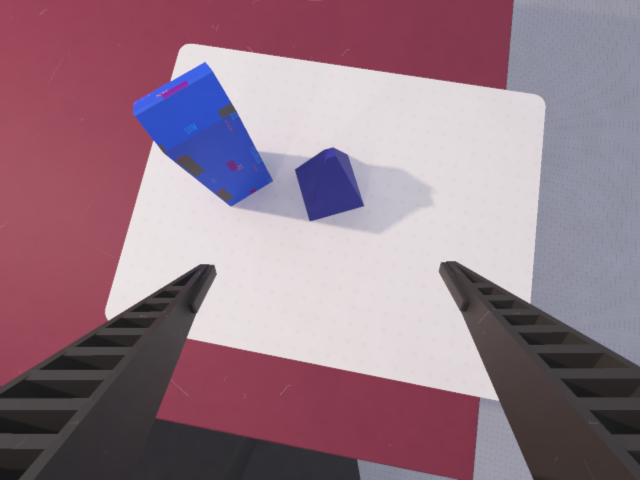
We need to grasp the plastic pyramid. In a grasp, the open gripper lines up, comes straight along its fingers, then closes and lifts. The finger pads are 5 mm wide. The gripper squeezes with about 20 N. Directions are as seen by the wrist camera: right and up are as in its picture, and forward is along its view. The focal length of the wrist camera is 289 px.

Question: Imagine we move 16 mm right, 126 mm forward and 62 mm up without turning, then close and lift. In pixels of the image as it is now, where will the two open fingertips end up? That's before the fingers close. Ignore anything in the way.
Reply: (290, 177) and (394, 175)

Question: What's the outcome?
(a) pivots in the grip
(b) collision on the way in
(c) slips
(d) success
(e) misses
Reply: d

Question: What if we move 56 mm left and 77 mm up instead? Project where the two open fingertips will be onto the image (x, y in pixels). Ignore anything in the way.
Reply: (68, 67) and (288, 61)

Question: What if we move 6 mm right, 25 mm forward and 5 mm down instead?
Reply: (247, 273) and (428, 271)

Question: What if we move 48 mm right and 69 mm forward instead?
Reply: (333, 257) and (469, 256)

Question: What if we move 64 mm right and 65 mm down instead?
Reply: (385, 440) and (611, 440)

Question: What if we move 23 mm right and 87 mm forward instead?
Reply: (295, 256) and (420, 254)

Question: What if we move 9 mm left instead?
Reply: (192, 268) and (413, 265)

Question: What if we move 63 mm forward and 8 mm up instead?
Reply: (254, 245) and (395, 243)

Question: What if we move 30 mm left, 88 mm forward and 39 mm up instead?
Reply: (218, 198) and (341, 196)
